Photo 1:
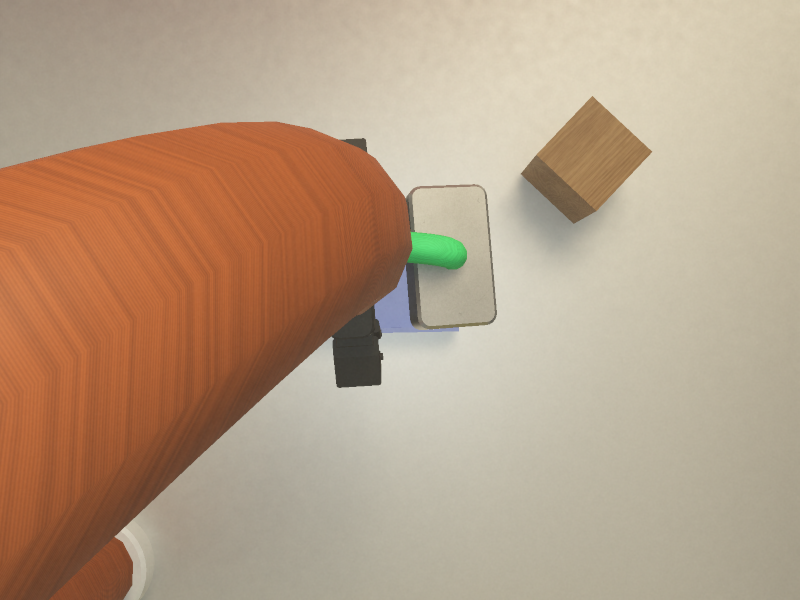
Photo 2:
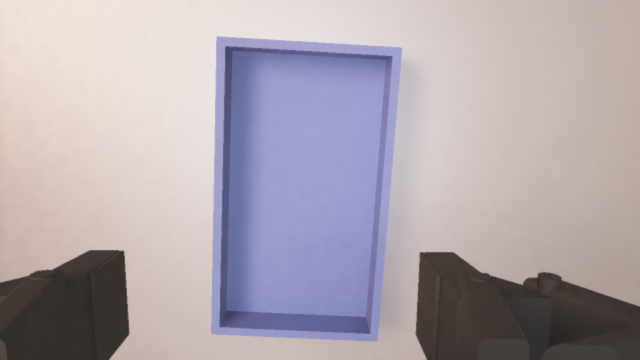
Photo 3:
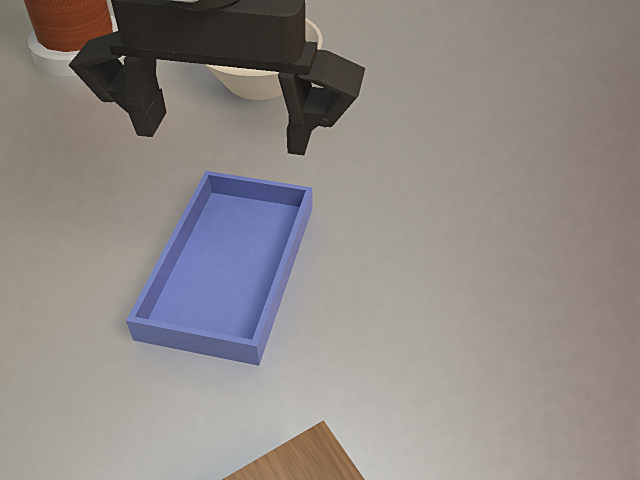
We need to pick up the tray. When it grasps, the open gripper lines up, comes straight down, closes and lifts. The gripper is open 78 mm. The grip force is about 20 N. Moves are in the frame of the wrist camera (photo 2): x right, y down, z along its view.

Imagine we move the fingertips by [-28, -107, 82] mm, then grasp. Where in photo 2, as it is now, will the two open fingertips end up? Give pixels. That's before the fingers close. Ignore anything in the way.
[144, 10] and [317, 13]

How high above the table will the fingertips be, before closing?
13 mm

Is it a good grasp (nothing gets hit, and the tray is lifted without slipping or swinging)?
No

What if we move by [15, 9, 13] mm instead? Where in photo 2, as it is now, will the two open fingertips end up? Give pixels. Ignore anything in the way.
[198, 310] and [459, 311]

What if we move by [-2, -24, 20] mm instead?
[150, 200] and [398, 202]

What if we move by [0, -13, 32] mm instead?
[168, 229] and [397, 230]

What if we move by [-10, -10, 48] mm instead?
[155, 234] and [363, 236]

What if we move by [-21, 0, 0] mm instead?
[50, 292] and [341, 293]

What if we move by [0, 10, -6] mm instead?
[116, 338] and [422, 338]
